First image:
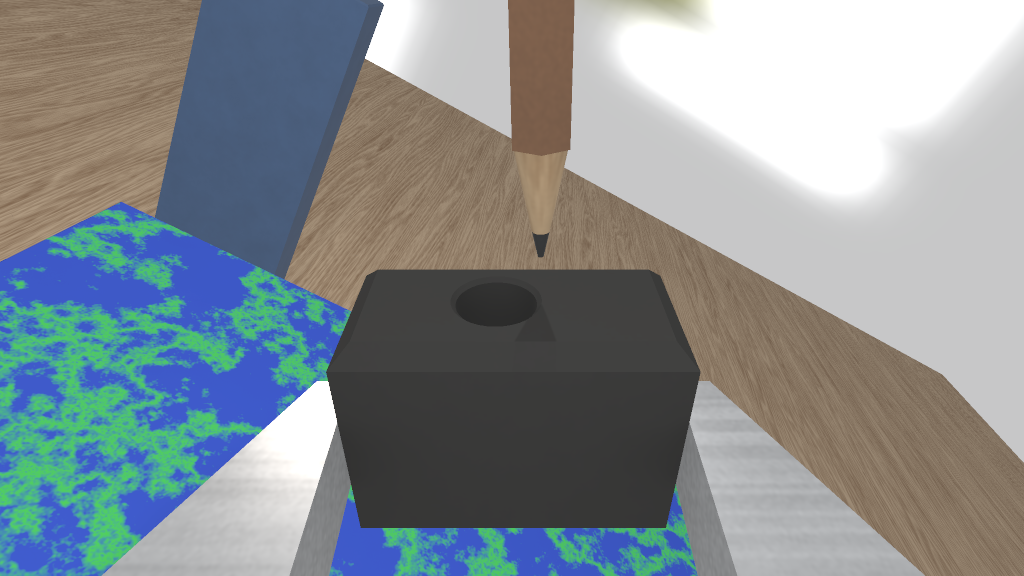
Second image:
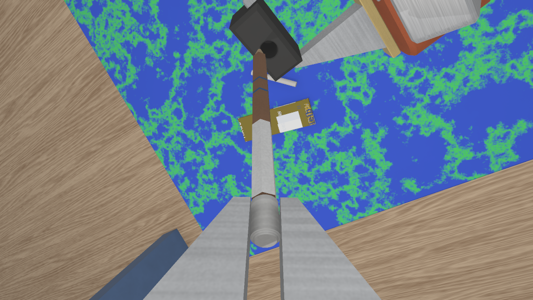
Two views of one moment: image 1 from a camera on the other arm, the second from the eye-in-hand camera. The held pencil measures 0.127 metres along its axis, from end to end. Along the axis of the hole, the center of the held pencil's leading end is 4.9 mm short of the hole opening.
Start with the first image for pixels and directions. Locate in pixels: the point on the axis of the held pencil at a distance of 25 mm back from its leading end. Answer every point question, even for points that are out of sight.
(540, 45)

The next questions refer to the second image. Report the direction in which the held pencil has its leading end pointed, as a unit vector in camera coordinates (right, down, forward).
[-0.03, -0.63, 0.78]

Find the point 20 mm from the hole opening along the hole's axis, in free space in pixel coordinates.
(269, 63)

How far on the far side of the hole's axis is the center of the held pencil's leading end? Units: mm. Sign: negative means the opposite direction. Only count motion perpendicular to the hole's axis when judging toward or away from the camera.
-2.8

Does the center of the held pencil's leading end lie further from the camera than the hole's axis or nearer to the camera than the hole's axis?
Nearer

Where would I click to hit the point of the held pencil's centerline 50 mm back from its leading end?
(260, 89)

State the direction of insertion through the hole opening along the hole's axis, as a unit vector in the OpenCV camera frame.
[-0.02, -0.61, 0.79]

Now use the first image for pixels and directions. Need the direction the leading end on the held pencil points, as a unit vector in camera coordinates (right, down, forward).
[0.02, 0.85, 0.53]

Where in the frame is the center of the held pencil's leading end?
(540, 256)

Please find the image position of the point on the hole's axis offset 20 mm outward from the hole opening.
(493, 147)

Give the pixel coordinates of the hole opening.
(496, 299)

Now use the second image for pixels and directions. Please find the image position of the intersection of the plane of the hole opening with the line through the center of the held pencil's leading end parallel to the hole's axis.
(259, 45)

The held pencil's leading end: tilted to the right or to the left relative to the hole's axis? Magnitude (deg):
Left, 1°

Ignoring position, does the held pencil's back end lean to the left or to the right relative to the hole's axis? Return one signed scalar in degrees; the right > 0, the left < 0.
1

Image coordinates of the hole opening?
(268, 50)

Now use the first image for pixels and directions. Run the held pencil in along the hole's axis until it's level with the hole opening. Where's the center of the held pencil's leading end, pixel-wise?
(539, 289)

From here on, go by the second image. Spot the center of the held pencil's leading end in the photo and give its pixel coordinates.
(259, 48)

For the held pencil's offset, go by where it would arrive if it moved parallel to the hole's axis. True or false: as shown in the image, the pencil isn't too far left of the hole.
False

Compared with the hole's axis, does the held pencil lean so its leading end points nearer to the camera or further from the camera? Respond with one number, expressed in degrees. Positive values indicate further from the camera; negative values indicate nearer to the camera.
-1

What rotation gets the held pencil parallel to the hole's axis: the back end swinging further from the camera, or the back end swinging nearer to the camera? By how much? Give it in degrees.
Nearer, 1°
